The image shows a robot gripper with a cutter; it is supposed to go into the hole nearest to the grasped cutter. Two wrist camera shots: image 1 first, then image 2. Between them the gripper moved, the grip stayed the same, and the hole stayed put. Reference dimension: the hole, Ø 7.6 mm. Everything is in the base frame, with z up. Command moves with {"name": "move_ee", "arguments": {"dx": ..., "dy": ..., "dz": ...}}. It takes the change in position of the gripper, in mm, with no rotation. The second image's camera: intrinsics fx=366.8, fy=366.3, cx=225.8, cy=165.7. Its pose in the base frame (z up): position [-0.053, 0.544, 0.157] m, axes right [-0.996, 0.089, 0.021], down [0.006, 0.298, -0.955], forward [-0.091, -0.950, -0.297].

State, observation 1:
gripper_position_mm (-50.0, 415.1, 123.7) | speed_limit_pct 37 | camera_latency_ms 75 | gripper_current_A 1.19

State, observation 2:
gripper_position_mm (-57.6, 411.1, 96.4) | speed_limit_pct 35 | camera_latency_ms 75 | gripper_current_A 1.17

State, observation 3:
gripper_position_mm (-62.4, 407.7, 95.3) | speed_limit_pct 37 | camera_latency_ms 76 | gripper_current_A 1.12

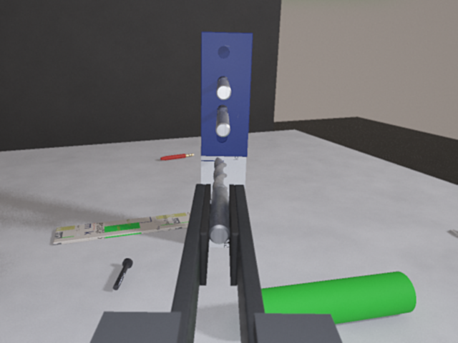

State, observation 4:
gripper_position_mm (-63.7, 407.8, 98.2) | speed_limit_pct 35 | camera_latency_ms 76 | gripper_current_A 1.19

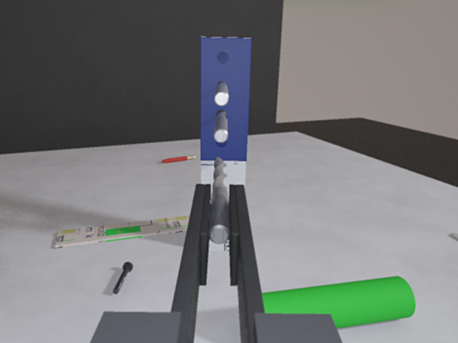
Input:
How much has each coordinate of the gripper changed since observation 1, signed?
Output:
(-13.7, -7.3, -25.5)

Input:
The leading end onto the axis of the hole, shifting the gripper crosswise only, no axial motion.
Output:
{"name": "move_ee", "arguments": {"dx": 0.0, "dy": 0.0, "dz": 0.2}}

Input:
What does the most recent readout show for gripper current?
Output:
1.19 A
